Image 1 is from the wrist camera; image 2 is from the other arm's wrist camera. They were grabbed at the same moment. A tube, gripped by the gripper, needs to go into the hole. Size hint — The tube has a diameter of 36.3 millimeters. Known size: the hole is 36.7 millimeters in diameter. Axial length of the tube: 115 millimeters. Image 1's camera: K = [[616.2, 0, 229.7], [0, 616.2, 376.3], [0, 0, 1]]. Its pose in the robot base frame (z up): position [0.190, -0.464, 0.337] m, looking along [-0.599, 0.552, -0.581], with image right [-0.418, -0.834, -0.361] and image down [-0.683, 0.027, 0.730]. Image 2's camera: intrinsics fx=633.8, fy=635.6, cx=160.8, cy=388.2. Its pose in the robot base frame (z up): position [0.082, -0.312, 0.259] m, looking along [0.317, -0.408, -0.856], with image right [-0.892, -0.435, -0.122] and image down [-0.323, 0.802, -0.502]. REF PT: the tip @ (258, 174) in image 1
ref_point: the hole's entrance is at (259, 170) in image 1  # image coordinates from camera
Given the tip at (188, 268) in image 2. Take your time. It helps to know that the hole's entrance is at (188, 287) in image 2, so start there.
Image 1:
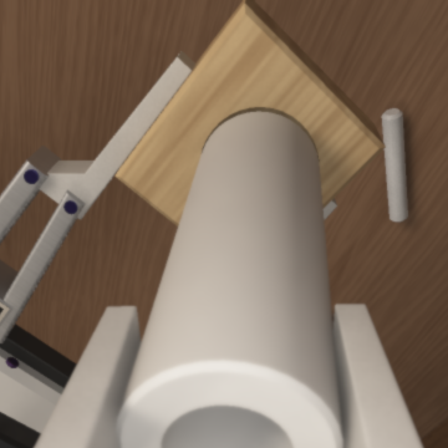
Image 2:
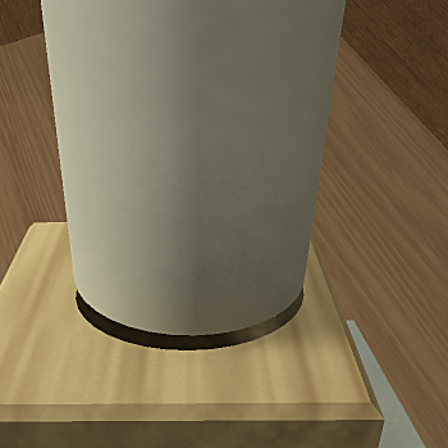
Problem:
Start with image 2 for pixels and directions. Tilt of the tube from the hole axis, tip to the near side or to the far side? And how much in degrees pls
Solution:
3.5° to the far side
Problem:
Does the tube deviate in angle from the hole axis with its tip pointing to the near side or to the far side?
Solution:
far side
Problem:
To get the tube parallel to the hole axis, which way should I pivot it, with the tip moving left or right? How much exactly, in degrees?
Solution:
1.1° right
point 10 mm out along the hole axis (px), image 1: (258, 181)
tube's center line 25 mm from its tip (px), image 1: (254, 210)
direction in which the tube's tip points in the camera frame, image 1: [0.08, -0.64, 0.77]
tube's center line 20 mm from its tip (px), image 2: (190, 140)
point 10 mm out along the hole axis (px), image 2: (188, 229)
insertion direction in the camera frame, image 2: [0.03, 0.80, 0.60]
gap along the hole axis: 3 mm
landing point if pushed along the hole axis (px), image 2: (188, 287)
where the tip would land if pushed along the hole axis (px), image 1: (259, 170)
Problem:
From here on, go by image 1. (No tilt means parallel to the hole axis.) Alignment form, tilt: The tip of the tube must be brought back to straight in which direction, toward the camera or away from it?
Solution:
The tip must be brought back 3.4° away from the camera.
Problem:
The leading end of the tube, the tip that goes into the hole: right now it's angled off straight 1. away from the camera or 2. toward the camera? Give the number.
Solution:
2
